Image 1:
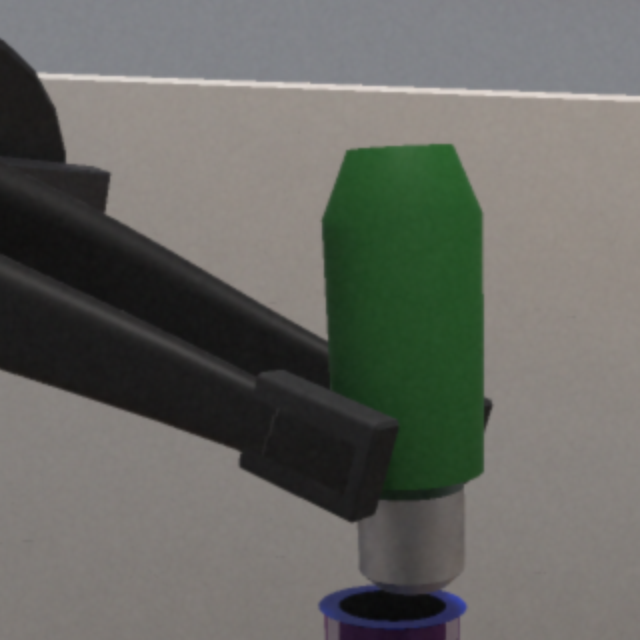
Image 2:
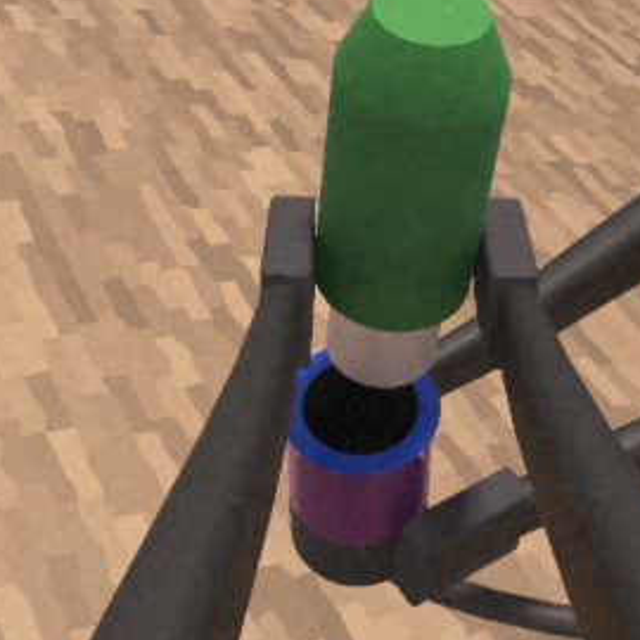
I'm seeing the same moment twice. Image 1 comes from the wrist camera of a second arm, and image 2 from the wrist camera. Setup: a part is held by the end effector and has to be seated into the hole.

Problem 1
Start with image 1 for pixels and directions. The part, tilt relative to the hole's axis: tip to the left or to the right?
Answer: Right
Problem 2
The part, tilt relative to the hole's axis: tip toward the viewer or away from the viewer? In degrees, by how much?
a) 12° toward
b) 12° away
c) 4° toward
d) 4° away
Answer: d
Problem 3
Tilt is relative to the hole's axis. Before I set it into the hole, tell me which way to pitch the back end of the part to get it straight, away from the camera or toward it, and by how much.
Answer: Away from the camera by 4°
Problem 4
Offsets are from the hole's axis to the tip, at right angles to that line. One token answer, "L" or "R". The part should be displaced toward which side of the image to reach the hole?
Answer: L
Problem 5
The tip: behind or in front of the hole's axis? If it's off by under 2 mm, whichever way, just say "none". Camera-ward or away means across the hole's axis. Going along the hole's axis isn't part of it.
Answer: In front
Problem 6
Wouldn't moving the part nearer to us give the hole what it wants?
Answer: No
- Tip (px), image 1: (412, 581)
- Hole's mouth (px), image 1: (392, 605)
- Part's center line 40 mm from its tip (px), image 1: (402, 240)
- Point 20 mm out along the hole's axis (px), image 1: (393, 449)
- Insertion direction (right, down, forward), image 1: [0.00, 0.96, 0.28]
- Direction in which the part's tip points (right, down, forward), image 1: [0.05, 0.94, 0.34]
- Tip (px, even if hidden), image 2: (379, 353)
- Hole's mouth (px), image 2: (360, 405)
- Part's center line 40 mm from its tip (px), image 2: (420, 87)
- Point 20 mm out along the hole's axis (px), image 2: (362, 287)
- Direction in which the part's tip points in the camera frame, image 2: [-0.10, 0.79, 0.60]
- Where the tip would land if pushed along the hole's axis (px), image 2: (378, 376)
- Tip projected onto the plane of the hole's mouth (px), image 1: (412, 615)
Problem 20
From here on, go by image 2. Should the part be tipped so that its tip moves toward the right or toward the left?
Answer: Its tip should move toward the right.
